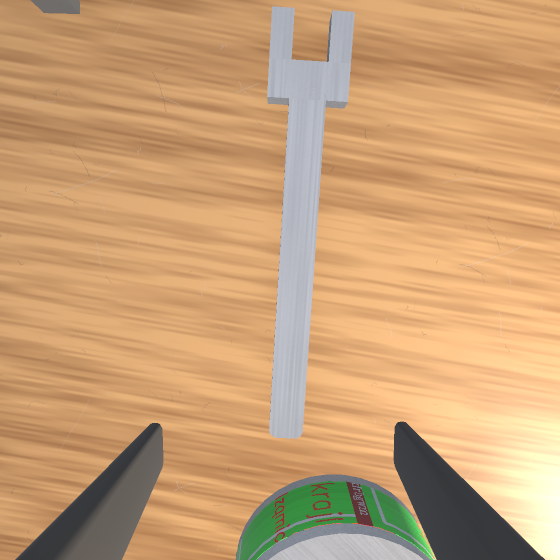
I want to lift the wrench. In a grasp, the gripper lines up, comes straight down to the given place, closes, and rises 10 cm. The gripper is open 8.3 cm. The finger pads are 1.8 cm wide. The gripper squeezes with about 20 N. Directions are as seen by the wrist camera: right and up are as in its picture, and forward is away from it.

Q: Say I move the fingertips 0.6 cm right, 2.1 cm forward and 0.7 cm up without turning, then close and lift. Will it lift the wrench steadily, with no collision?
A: Yes.
